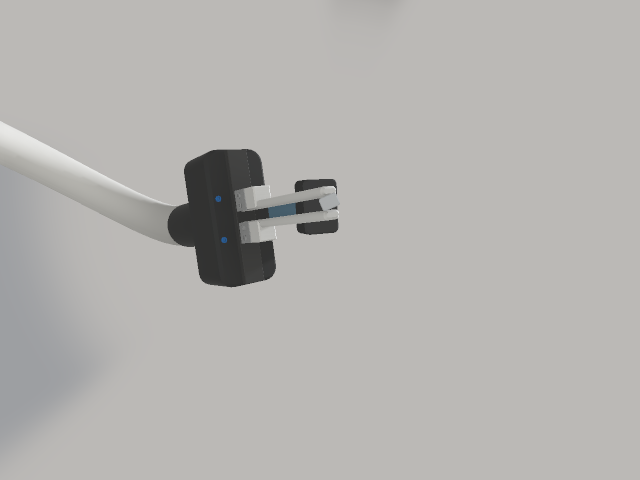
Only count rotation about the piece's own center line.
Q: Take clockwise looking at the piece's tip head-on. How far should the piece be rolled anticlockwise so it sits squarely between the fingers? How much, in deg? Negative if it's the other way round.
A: -16
